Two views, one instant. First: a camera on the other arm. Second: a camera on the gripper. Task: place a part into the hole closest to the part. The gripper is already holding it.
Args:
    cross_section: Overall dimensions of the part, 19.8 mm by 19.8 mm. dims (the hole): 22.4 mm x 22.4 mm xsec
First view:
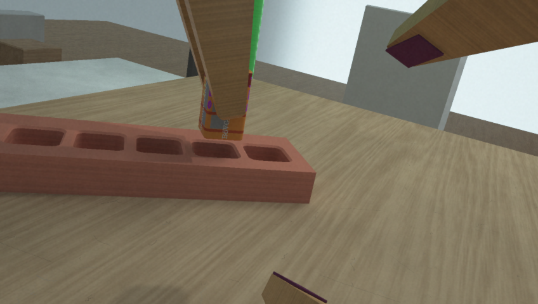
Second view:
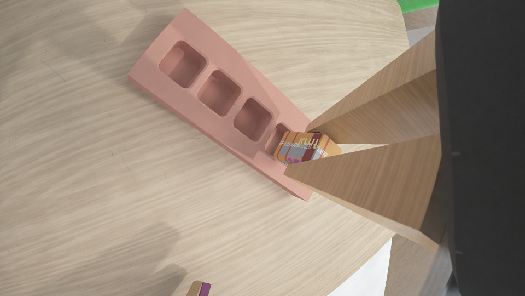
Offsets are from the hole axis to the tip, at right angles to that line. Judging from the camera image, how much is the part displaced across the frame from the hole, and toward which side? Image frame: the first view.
1.3 mm toward the right

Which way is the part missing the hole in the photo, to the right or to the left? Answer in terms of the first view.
It's missing it to the right.

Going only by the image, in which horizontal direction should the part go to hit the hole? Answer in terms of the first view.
Leftward

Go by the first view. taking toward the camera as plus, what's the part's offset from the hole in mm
+3.8 mm

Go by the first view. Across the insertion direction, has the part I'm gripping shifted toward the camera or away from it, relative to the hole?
It has shifted toward the camera.

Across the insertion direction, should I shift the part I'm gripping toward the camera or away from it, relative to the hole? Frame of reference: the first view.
I should shift it away from the camera.
